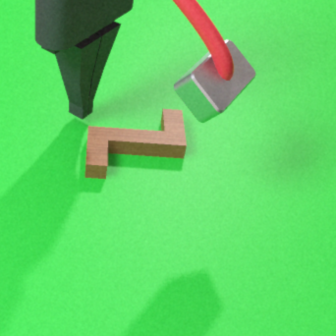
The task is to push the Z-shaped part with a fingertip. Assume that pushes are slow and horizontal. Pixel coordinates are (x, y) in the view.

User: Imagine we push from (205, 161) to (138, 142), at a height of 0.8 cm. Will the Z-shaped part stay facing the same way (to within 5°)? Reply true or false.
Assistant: false
